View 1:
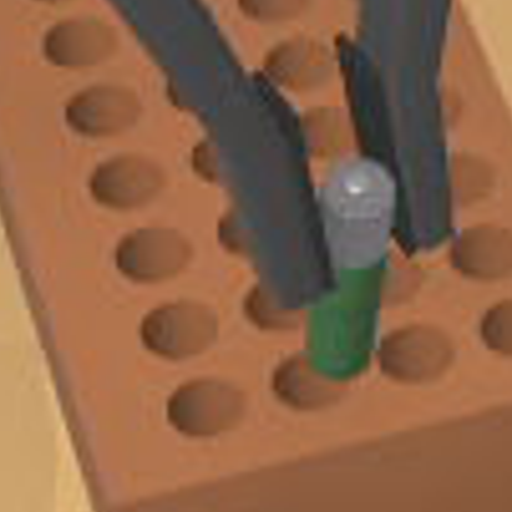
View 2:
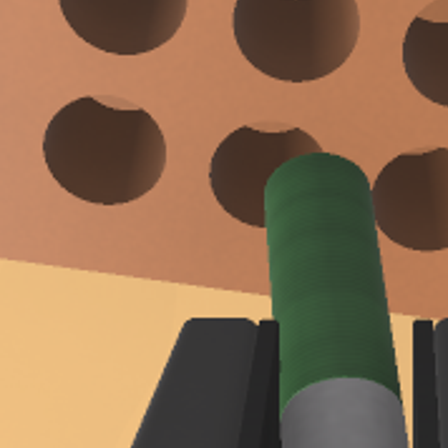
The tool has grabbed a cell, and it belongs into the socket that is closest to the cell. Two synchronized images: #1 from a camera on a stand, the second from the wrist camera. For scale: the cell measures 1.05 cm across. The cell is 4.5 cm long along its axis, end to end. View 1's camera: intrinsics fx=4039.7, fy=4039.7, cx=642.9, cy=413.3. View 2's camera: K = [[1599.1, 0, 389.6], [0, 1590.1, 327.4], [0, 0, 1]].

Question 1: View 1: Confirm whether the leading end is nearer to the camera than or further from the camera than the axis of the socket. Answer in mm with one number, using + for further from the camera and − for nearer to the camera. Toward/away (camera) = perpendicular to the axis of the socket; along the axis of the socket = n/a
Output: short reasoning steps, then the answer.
View 1: leading end at (337, 352), socket at (311, 380)
View 2: leading end at (317, 192), socket at (269, 175)
Let g be the gap along the axis, d the offset away from view 1's camera, and s the offset to the right in view 1
s ≈ 4.4 mm
In view 1 it looks 3.8 mm out along the axis: 0.65 g + 0.76 d = 3.8
In view 2 it looks 1.5 mm out along the axis: 0.45 g - 0.85 d + 0.29 s = 1.5
Solving: g = 3.8 mm, d = 1.7 mm
Answer: 1.7

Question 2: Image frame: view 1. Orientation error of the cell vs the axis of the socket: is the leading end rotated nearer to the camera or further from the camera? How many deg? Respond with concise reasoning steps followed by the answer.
If it were straight, the cell would be seen about 41° from end-on
It's seen about 32° from end-on
Its tail end leans 41 - 32 = 9° nearer to the camera, so its leading end points further from the camera
Answer: Further, 9°

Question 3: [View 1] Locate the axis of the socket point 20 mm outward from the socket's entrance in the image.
(302, 292)

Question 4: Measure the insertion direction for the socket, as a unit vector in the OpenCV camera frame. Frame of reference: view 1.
[0.01, 0.64, 0.76]

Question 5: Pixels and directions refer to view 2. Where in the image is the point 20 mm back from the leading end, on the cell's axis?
(332, 331)

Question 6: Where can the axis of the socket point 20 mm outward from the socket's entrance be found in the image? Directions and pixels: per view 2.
(267, 275)

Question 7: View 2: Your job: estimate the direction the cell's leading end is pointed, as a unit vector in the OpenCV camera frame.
[-0.10, -0.68, 0.72]

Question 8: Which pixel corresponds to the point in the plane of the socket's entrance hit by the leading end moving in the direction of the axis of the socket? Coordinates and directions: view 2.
(316, 175)

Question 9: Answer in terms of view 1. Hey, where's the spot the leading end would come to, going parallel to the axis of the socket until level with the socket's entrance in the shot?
(339, 368)
